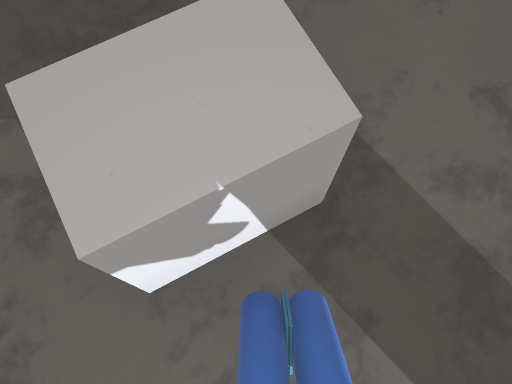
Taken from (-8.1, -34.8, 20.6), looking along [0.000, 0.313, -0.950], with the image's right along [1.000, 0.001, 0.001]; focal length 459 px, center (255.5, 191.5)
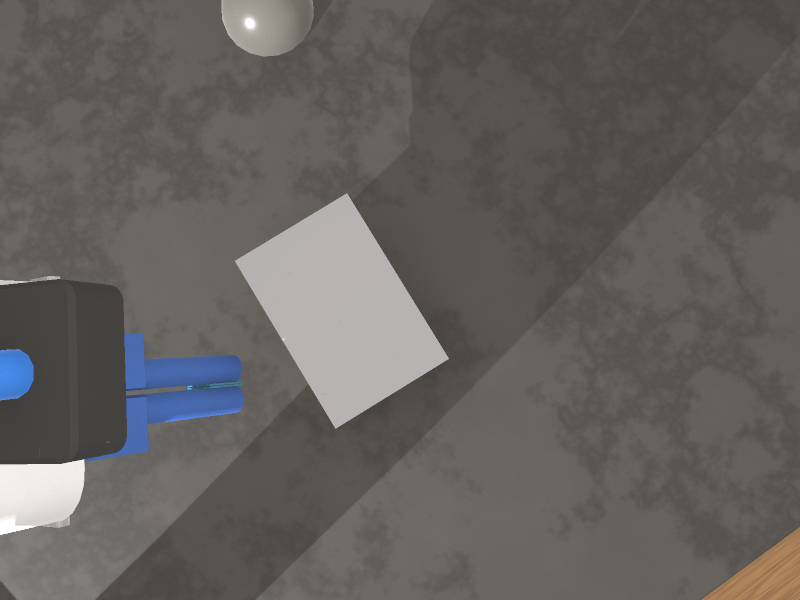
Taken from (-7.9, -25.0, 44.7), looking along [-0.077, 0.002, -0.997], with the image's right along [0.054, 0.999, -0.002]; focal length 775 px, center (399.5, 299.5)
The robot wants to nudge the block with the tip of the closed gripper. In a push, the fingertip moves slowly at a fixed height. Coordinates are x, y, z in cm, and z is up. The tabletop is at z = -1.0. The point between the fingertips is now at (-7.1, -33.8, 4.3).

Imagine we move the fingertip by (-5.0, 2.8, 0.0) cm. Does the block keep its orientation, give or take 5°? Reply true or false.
false

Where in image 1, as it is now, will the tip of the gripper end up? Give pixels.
(145, 233)

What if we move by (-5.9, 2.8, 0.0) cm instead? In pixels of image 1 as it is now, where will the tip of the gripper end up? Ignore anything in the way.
(120, 233)

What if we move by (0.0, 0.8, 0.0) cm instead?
(283, 290)
